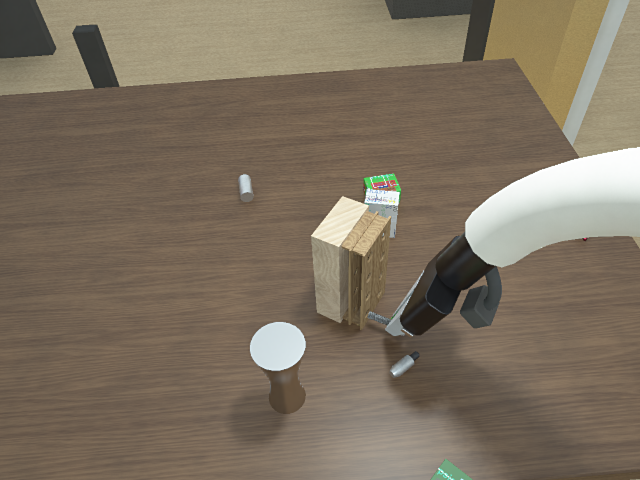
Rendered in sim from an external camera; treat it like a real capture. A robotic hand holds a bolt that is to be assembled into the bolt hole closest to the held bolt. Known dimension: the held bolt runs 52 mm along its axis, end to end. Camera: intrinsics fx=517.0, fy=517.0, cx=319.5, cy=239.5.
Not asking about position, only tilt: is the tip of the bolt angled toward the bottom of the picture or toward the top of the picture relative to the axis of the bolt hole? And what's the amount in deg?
2 deg down
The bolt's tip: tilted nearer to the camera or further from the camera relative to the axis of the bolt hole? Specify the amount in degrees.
Unclear from this view: somewhere between 20 deg nearer and 12 deg further. A closer look or another angle would help.
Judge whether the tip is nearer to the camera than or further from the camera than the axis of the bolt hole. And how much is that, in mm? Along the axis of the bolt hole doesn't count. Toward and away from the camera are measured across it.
Unclear from this view: probably between 16.0 mm nearer and 7.0 mm further. I'd look again from closer, or from another side.
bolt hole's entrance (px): (367, 313)
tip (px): (369, 314)
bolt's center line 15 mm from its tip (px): (379, 318)
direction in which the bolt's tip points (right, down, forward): [-0.87, -0.30, 0.38]
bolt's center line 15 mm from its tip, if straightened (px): (379, 319)
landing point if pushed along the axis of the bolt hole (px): (367, 313)
